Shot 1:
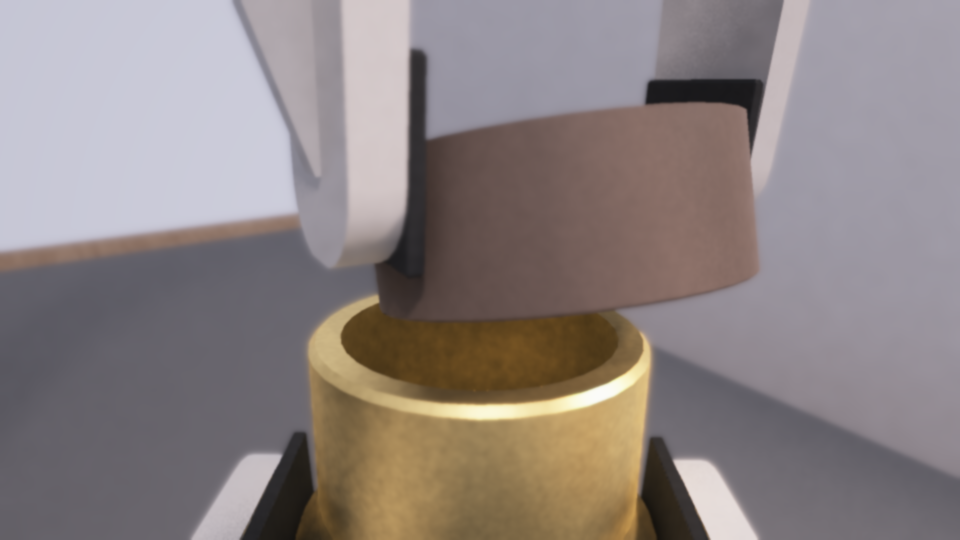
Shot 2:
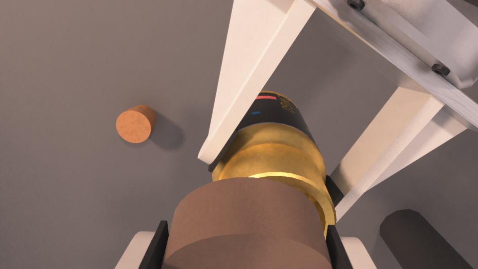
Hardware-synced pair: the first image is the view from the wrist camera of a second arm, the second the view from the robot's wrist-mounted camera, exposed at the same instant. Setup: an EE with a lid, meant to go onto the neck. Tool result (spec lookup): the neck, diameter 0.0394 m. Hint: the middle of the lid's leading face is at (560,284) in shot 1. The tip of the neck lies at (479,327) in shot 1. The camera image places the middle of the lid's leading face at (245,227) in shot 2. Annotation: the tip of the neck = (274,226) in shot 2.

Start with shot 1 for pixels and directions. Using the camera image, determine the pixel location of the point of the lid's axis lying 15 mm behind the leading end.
(546,158)

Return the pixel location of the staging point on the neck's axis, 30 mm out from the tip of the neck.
(483,59)

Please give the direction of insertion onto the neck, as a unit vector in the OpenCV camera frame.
[-0.01, 0.97, 0.26]

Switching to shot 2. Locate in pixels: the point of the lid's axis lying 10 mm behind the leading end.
(246,259)

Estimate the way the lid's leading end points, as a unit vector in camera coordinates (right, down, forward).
[0.01, -0.60, 0.80]

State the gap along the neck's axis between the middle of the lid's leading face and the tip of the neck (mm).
4.9 mm

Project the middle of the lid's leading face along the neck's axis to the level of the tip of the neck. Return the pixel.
(246,215)

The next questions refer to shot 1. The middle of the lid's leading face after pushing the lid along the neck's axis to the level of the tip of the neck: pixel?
(558,323)

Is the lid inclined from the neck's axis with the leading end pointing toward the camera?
Yes

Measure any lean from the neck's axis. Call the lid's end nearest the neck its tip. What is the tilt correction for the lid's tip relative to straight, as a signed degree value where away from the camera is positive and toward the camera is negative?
+10°

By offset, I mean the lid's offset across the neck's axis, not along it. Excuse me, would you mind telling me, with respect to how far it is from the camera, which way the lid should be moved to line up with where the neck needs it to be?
Nearer the camera

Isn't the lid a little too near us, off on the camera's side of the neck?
No

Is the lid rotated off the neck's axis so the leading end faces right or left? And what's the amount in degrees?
Right, 9 degrees

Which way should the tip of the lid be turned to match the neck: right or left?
Left
